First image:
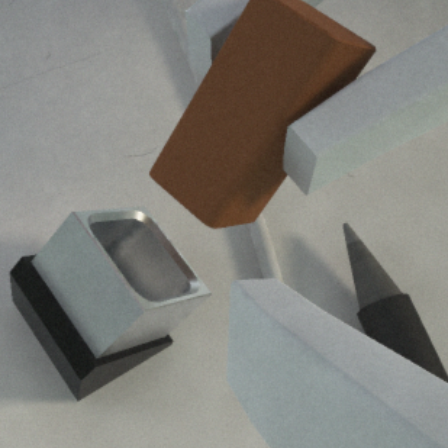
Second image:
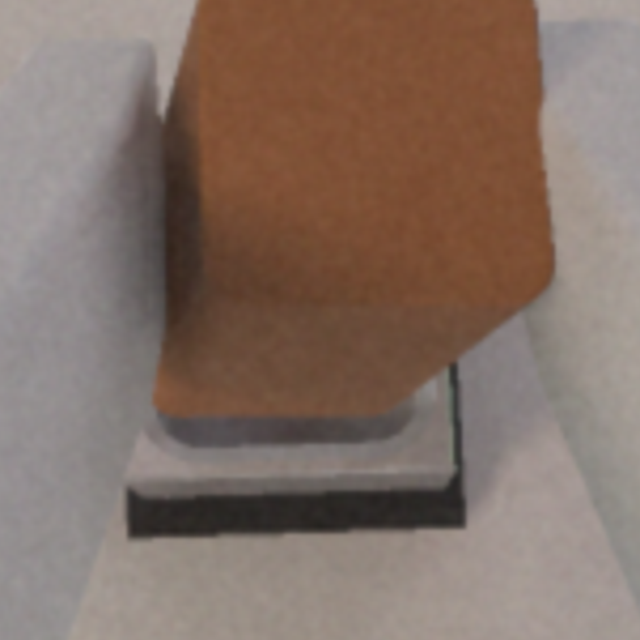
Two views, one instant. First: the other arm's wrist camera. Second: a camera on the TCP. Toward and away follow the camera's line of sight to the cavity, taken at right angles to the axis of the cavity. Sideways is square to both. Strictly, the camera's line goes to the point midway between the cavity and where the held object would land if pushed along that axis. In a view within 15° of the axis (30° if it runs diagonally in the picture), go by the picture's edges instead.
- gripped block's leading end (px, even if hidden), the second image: (273, 285)
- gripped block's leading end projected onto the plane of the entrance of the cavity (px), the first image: (148, 253)

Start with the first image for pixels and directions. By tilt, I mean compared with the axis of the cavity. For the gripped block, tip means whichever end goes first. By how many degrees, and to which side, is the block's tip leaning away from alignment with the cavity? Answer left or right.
11 degrees, right
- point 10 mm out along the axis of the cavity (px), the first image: (169, 228)
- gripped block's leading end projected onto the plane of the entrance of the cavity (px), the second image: (282, 325)
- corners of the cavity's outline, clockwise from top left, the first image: (86, 219), (144, 213), (200, 286), (145, 299)

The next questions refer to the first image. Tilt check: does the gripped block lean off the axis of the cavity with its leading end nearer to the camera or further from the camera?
nearer

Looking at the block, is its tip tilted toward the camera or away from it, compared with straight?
toward
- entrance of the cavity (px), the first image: (145, 253)
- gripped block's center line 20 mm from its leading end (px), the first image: (247, 127)
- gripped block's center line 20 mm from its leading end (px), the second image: (310, 229)

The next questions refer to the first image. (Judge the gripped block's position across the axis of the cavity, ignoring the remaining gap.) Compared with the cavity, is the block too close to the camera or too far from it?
Too far
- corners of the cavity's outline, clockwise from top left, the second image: (151, 184), (409, 175), (421, 439), (152, 448)
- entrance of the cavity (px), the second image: (283, 309)

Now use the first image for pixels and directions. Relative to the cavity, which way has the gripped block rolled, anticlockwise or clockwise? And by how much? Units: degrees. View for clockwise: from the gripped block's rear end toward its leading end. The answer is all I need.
0°
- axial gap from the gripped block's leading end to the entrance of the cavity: 21 mm
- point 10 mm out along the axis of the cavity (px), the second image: (279, 290)
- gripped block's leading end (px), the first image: (201, 198)
